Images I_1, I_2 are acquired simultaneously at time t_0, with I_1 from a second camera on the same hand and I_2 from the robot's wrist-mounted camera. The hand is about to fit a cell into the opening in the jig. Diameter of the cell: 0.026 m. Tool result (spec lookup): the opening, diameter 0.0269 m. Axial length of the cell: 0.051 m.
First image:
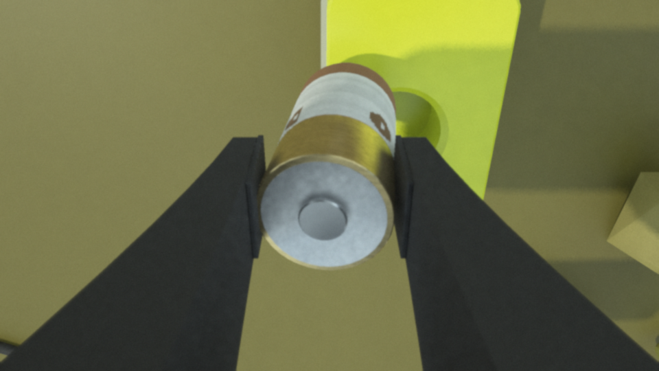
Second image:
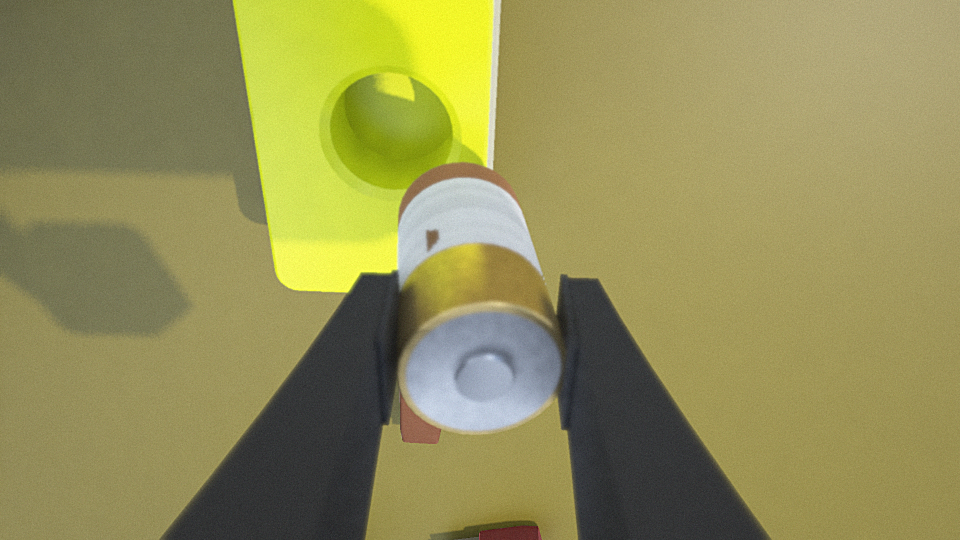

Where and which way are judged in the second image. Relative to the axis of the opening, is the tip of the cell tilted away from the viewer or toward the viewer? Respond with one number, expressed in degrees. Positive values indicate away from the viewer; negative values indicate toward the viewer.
2

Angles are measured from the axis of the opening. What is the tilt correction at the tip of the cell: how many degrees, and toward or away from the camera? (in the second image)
2° toward the camera

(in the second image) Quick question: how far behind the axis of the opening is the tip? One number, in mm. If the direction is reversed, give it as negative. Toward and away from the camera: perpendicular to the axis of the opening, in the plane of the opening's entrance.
10

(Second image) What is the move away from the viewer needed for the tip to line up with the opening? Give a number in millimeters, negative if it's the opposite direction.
-10

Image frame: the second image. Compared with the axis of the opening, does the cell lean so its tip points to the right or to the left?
left

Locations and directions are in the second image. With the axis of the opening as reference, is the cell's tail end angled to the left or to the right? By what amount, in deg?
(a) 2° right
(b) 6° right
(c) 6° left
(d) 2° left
b

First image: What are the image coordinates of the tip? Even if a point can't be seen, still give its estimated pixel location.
(346, 109)

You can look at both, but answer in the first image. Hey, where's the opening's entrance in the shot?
(396, 136)

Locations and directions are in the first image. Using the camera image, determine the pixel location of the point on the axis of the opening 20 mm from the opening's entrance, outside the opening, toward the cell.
(405, 169)

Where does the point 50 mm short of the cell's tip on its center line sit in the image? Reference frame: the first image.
(323, 217)

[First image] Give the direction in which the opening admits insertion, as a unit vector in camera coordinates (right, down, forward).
[0.00, -0.52, 0.85]

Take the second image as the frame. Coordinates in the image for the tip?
(459, 218)

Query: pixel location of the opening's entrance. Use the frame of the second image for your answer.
(390, 137)

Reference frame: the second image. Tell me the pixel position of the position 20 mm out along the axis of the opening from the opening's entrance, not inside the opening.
(377, 176)

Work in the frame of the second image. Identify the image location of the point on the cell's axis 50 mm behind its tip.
(484, 374)

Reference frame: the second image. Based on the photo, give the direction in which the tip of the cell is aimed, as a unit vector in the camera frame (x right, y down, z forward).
[-0.10, -0.54, 0.84]

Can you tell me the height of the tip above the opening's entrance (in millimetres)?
11 mm

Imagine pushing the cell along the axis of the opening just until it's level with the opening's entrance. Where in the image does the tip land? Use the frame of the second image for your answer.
(461, 195)

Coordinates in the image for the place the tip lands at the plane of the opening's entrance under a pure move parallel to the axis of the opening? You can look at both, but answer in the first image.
(345, 94)

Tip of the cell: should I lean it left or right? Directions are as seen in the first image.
Left.

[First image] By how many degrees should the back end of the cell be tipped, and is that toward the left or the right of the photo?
7°, toward the right.
